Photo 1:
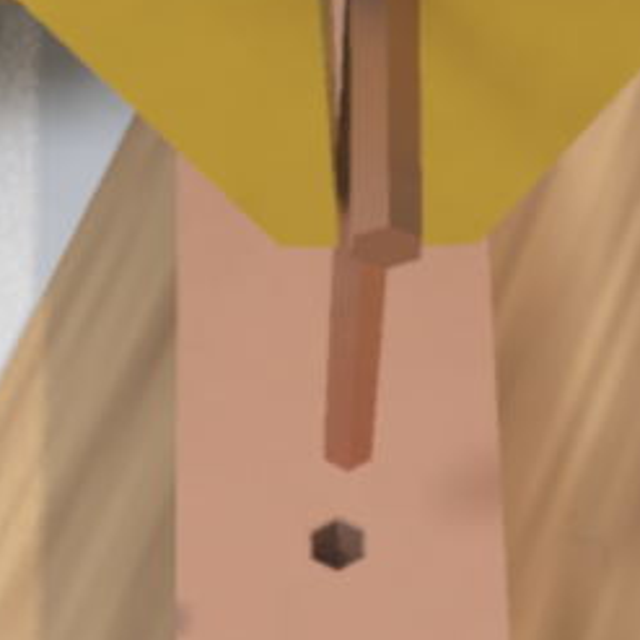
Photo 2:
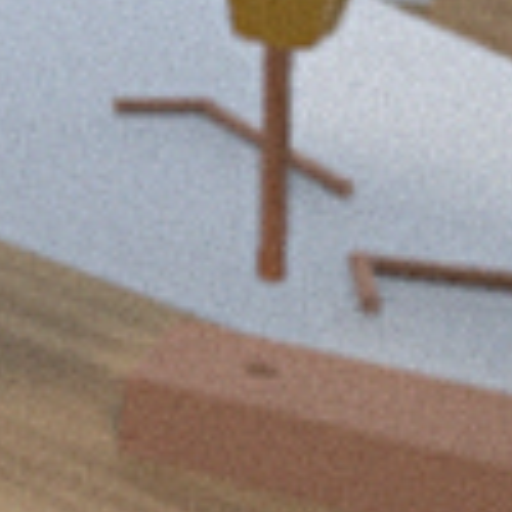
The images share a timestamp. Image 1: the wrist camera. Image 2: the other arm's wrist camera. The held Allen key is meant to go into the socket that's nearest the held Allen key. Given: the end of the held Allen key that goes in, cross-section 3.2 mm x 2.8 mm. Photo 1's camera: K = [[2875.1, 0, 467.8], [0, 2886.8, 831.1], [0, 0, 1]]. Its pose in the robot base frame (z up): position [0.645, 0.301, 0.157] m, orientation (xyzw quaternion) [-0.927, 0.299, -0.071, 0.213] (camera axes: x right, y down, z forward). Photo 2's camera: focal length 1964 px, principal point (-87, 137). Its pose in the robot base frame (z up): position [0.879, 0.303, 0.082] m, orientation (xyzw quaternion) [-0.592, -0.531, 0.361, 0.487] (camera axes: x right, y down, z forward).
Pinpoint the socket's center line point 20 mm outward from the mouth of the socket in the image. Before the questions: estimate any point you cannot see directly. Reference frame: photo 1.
(323, 352)

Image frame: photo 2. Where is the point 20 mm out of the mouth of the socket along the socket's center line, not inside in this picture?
(287, 191)

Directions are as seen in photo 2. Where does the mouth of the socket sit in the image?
(261, 369)

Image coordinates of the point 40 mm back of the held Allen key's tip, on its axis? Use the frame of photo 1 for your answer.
(374, 30)

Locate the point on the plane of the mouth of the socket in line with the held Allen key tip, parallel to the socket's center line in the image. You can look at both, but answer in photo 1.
(353, 544)

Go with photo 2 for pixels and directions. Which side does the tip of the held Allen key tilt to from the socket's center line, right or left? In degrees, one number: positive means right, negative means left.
6

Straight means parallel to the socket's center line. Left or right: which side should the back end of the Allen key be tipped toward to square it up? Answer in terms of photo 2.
Right

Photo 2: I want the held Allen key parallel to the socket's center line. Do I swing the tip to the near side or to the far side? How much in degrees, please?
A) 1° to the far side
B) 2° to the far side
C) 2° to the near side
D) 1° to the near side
C

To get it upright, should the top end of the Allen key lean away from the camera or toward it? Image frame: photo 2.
away

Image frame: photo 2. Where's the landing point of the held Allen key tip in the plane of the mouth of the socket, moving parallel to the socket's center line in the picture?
(257, 372)

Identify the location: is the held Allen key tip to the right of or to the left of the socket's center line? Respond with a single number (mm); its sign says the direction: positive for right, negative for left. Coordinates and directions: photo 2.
-0.3

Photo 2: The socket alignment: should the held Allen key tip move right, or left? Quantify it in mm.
Right, 0.3 mm

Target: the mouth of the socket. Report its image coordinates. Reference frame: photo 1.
(337, 543)

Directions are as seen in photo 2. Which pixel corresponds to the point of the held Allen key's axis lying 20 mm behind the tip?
(276, 96)

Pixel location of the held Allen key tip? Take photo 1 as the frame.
(347, 448)

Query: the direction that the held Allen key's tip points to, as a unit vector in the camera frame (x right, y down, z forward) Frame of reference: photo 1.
[-0.07, 0.35, 0.93]

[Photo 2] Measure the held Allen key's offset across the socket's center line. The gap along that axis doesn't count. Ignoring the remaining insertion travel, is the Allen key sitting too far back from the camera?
No.

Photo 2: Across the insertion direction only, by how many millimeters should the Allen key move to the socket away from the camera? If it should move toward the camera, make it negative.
+1.0 mm

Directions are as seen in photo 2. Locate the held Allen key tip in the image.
(271, 279)

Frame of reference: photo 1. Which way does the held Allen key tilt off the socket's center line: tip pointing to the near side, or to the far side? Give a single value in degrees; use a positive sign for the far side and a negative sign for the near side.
6

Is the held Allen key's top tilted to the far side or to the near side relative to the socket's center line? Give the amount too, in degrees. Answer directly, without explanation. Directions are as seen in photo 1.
Near side, 6°
